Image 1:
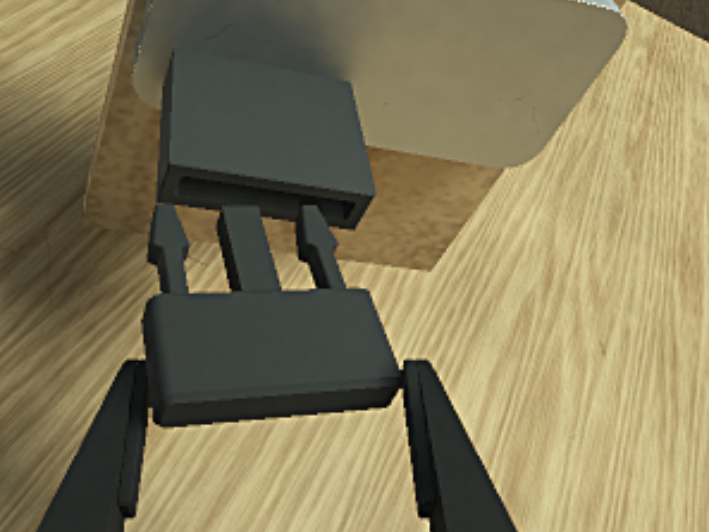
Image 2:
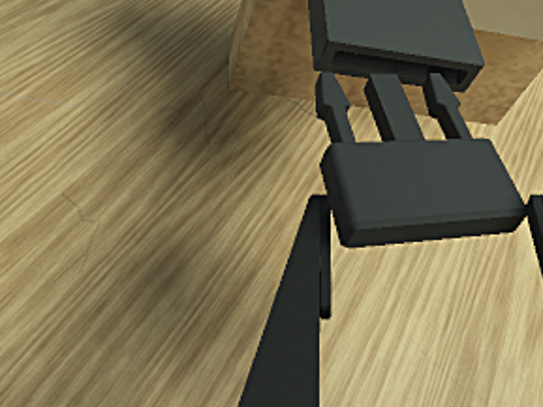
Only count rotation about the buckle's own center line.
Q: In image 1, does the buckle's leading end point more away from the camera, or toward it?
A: Away
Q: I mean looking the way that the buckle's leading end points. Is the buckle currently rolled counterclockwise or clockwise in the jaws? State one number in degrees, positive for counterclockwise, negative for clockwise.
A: -15.5
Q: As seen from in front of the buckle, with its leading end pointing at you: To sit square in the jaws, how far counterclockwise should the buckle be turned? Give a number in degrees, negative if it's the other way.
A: -15.5
